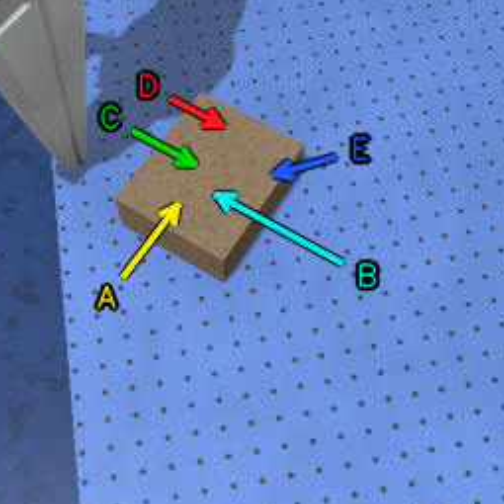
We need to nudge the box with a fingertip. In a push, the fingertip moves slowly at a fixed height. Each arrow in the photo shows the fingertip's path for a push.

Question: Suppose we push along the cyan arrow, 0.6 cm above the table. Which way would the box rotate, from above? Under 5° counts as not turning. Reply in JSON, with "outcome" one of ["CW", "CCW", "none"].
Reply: {"outcome": "none"}
